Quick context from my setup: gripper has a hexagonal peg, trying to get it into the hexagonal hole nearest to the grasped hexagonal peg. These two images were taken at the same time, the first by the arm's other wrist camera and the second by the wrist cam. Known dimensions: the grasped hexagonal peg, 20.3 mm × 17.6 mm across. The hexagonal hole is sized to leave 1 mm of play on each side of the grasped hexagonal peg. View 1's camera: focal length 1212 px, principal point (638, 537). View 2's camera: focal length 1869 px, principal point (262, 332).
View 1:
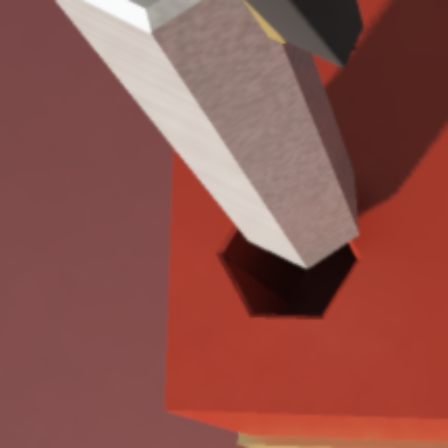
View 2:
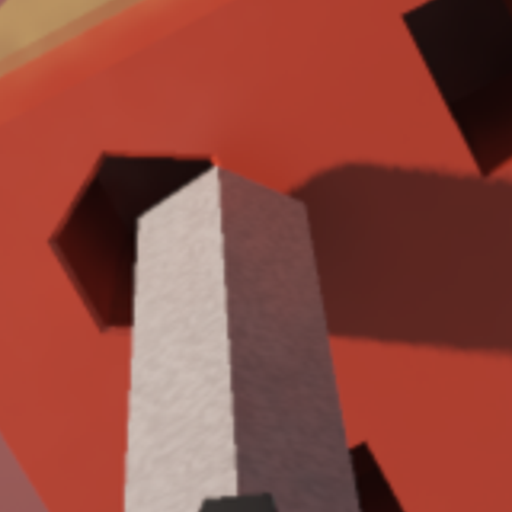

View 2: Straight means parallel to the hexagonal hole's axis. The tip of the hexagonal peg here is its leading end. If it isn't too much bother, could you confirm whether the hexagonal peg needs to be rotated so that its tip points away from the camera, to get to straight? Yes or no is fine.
Yes

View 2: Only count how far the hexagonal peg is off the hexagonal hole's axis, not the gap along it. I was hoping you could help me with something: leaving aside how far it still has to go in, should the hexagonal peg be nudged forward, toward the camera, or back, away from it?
back

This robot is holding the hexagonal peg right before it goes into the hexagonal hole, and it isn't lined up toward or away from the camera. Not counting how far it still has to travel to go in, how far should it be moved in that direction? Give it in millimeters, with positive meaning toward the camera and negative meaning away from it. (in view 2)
-2 mm

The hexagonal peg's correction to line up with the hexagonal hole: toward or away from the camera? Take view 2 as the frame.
Away

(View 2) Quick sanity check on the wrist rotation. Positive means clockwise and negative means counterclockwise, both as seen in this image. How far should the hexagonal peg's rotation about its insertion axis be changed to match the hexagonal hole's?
-23°

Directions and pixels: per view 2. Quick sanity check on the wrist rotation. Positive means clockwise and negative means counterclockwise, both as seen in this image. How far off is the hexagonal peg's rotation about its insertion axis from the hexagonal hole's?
23°

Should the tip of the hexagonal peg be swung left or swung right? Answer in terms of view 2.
It should be swung right.

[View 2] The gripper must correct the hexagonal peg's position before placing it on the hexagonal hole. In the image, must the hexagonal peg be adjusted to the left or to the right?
To the left

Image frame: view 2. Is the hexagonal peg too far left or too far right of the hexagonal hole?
right
